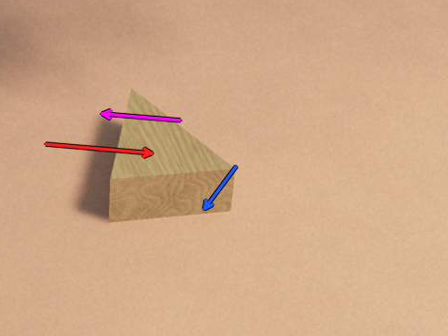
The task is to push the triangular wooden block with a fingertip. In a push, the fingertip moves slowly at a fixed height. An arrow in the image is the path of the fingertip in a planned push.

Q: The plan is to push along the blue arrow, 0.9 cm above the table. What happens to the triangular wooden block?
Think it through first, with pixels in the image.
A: The push goes from [235, 166] to [204, 208].
In the image, it goes mostly down.
The center of mass is at [156, 162]. Projected to the push's height, it's at [156, 169].
The push's line passes right of the center of mass.
Pushing down, right of the center of mass, turns it clockwise.
Answer: It slides, and turns clockwise by about 30° (seen from above).
